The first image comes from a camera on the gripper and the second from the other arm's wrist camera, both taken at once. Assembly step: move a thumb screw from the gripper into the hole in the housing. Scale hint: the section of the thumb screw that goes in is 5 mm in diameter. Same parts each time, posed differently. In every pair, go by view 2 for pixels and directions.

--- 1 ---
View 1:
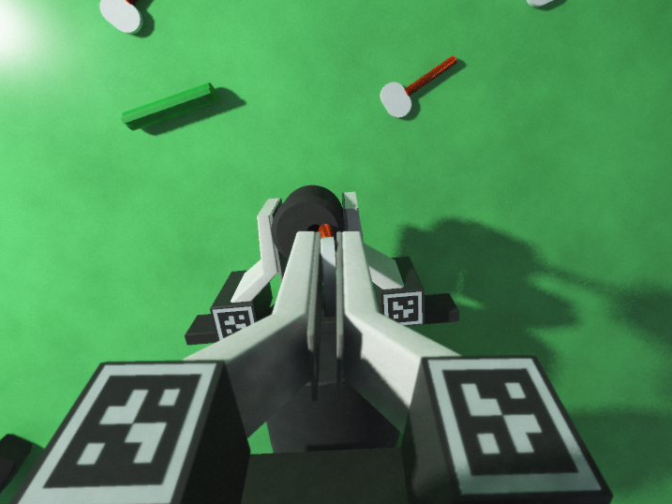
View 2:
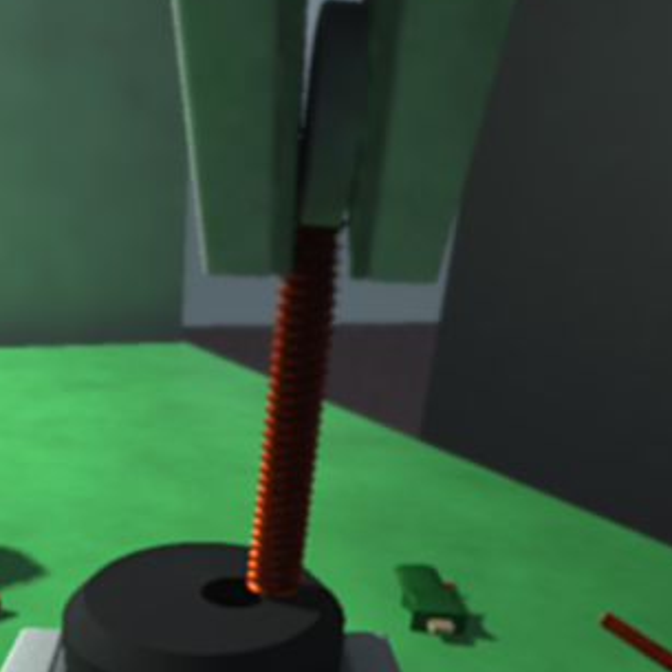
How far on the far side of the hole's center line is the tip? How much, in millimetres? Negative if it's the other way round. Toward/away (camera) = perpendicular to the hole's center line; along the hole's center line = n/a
0.9

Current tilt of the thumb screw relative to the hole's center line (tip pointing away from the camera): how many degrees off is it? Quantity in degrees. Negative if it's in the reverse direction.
0
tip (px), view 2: [273, 586]
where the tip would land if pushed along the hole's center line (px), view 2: [273, 589]

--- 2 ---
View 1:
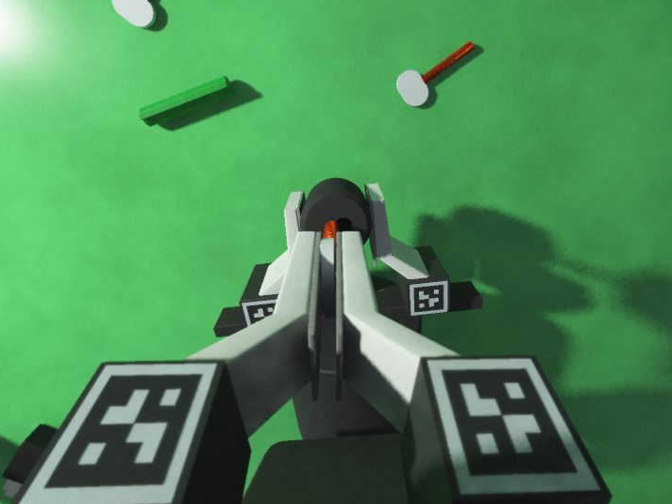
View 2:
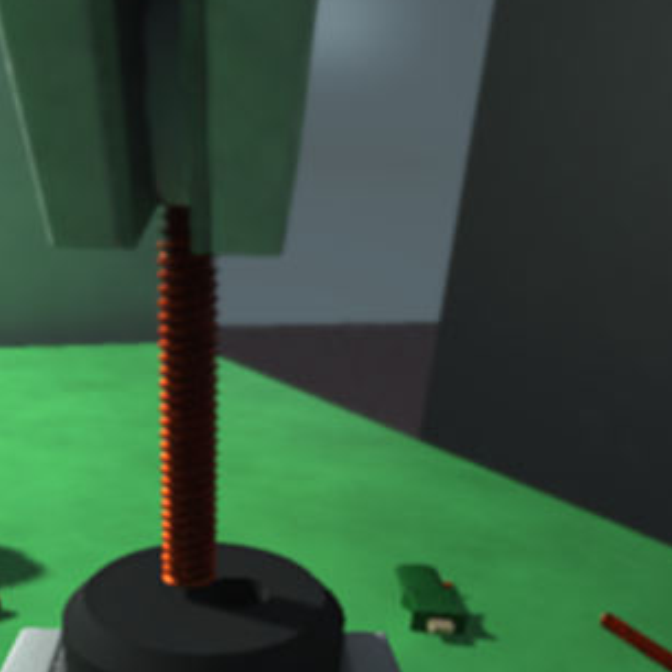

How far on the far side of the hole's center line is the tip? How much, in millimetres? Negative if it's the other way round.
0.5

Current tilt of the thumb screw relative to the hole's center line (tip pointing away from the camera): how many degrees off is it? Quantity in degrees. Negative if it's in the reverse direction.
0
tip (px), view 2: [189, 577]
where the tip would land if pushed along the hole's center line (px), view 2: [189, 588]

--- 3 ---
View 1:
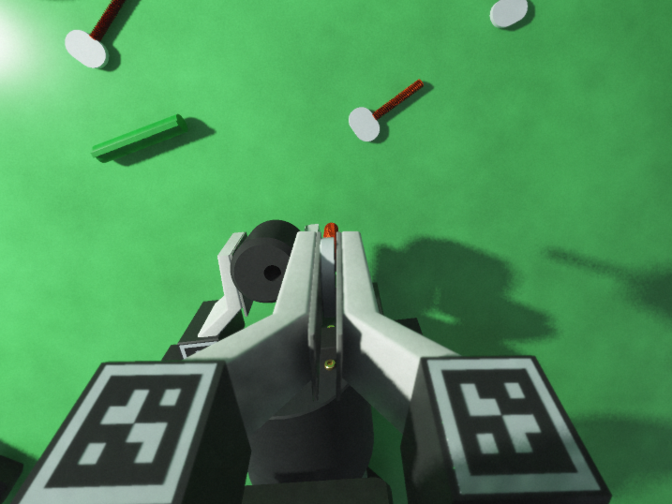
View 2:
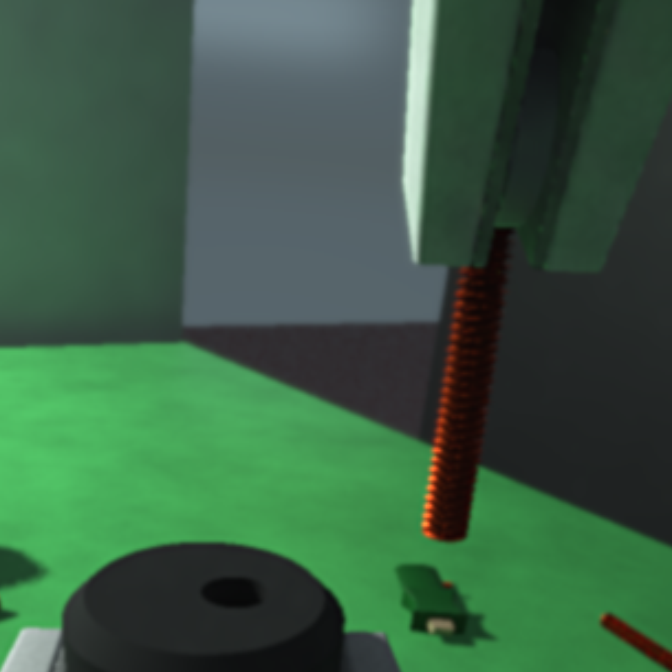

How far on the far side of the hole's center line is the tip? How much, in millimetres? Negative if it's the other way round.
17.8

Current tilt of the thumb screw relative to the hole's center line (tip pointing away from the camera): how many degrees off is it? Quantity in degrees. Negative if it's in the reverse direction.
0
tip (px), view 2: [444, 534]
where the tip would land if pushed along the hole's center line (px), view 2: [444, 535]

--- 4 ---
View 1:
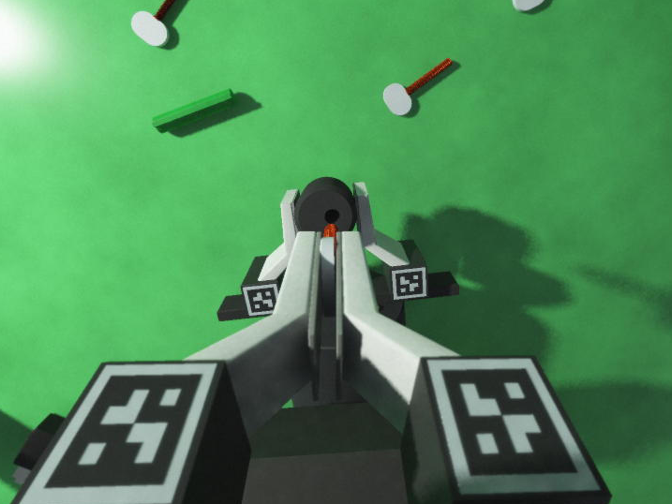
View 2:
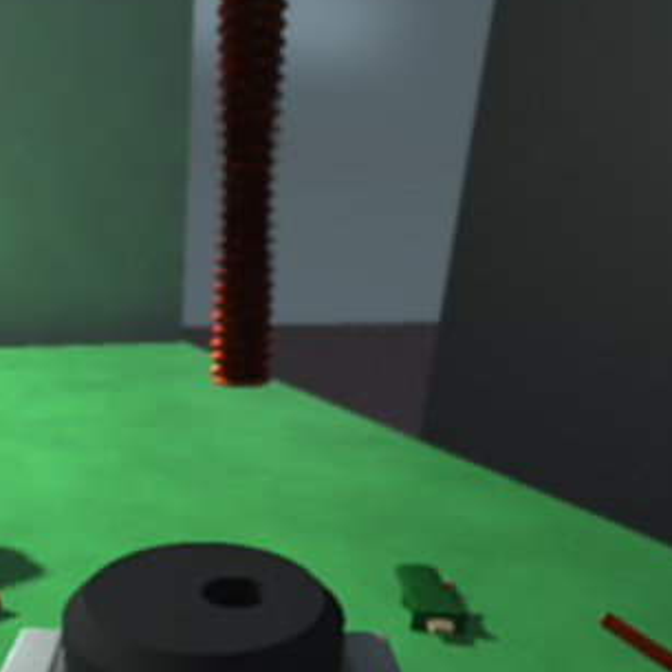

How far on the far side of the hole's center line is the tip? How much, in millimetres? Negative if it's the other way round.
0.0

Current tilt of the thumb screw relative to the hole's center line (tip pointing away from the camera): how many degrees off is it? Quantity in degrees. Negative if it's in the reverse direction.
0
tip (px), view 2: [241, 381]
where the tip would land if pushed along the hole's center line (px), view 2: [235, 592]

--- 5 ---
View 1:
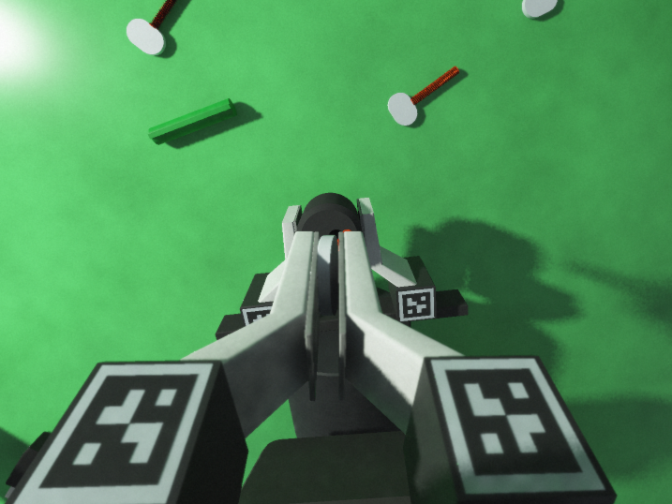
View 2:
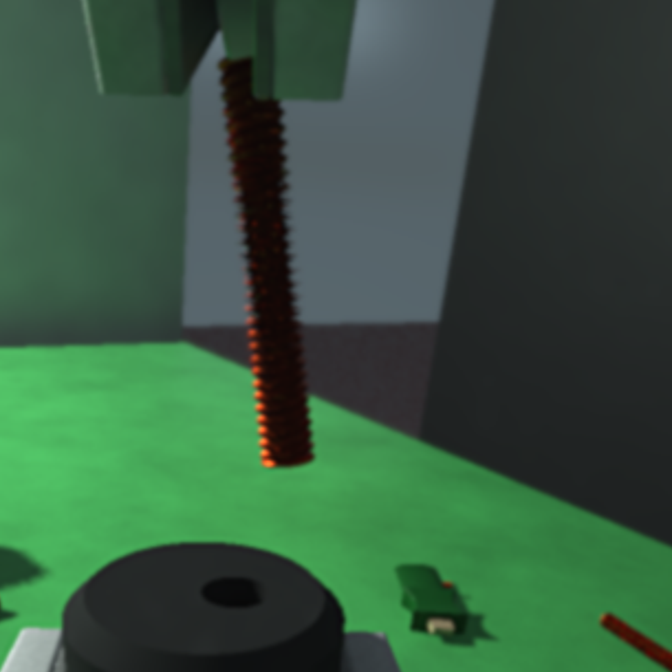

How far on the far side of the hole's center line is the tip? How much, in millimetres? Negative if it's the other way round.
3.9

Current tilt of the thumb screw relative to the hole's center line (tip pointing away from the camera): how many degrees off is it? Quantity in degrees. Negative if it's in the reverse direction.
-4
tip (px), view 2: [288, 461]
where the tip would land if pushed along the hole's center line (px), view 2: [282, 575]
